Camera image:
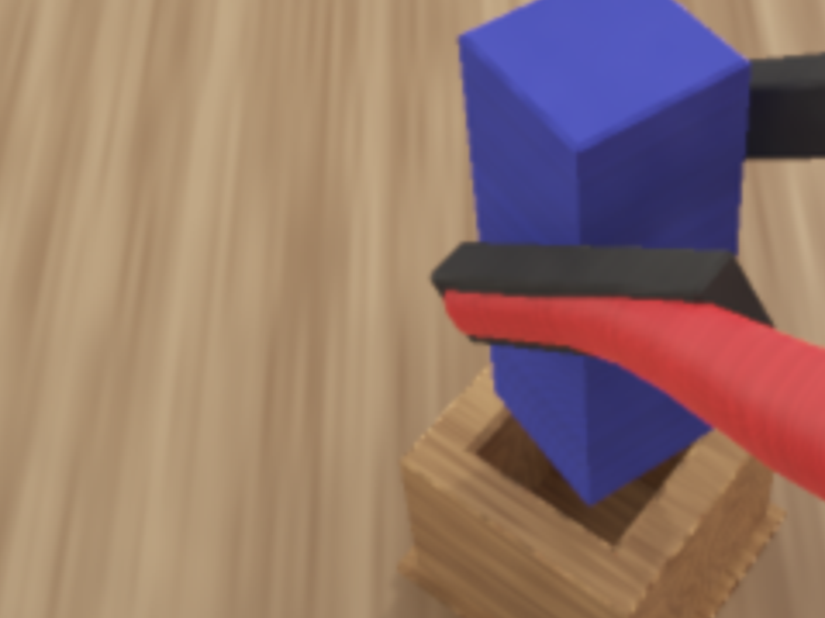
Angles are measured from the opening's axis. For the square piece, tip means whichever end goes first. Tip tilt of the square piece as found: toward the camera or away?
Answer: As found, the tip is tilted 4° toward the camera.
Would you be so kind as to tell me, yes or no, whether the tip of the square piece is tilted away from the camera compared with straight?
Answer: No
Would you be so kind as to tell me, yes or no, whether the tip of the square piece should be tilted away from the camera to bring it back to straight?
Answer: Yes
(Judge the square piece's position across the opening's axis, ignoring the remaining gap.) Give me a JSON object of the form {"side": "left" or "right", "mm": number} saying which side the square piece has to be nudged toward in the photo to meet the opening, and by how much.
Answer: {"side": "left", "mm": 2}
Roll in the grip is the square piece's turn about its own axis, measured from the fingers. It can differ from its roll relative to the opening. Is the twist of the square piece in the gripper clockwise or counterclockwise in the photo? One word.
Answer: clockwise
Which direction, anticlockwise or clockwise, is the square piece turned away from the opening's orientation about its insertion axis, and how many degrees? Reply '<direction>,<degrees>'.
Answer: clockwise,19
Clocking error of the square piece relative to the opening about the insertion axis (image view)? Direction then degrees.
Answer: CW 19 deg
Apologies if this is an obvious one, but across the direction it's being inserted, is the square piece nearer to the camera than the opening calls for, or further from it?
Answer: nearer
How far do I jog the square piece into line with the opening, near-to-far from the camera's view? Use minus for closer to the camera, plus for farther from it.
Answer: +1 mm
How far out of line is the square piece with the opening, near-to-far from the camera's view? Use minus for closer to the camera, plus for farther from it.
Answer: -1 mm
